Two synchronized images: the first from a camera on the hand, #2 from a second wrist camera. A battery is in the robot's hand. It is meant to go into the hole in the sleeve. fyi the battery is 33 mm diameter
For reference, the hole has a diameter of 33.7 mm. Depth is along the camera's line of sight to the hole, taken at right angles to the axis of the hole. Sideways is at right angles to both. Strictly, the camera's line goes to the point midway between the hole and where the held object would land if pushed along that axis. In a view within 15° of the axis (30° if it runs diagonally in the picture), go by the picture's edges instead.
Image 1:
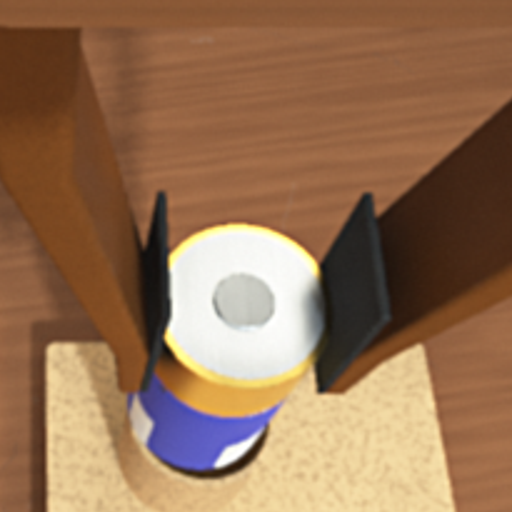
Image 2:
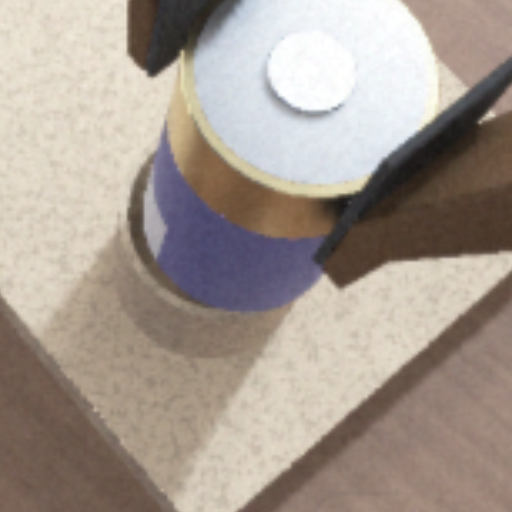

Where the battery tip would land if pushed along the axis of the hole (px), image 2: [235, 229]
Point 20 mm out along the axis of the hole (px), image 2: [236, 180]
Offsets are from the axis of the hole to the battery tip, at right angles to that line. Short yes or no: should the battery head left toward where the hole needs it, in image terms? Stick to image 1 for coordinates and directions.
No
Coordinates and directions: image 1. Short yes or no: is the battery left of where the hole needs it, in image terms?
Yes
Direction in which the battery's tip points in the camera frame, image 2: [0.02, 0.39, 0.92]
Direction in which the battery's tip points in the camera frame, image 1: [0.02, 0.39, 0.92]
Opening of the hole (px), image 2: [223, 215]
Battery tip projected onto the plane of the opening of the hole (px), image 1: [189, 413]
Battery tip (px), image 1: [194, 403]
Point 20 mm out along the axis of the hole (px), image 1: [215, 386]
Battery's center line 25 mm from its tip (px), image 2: [264, 167]
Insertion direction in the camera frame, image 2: [0.05, 0.37, 0.93]
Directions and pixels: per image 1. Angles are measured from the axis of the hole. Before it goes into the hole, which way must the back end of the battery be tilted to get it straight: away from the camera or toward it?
The back end must be tilted 2° away from the camera.
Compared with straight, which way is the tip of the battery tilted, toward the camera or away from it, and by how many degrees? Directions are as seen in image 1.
Away from the camera, 2°
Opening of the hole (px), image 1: [202, 414]
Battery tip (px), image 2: [240, 217]
